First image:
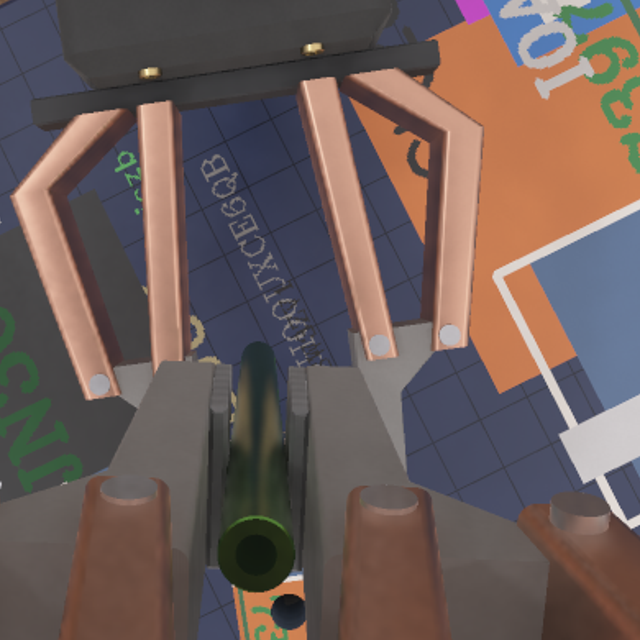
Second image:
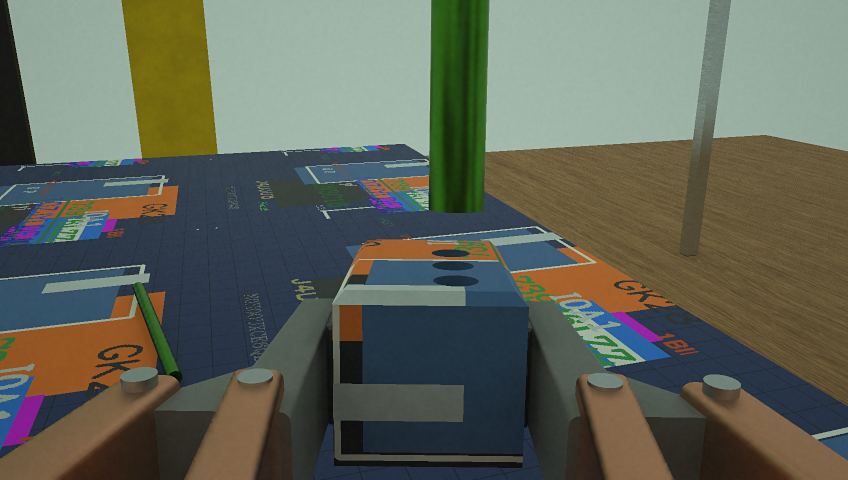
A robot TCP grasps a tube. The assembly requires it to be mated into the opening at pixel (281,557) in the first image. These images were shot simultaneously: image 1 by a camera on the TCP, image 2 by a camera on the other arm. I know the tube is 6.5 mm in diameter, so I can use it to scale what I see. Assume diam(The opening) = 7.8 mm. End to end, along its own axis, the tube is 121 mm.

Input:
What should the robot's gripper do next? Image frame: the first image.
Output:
Shift the tube 0.0048 m to the right and 0.0442 m toward the bottom of the picture. Then guide it straight in.
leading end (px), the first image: (258, 358)
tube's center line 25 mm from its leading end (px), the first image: (258, 378)
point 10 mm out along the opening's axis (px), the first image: (282, 573)
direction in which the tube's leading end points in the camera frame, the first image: [0.02, -0.06, 1.00]
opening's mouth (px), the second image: (453, 265)
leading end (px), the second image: (456, 209)
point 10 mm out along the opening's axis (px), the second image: (454, 212)
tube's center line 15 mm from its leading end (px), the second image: (458, 77)
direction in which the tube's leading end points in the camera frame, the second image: [-0.01, 0.98, 0.18]
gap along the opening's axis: 0.0167 m
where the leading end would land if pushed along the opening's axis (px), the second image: (453, 345)
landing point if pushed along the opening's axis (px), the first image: (258, 347)
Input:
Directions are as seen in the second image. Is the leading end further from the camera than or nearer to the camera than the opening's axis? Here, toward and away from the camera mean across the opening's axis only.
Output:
nearer
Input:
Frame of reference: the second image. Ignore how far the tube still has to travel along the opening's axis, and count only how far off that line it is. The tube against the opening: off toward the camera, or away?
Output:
toward the camera
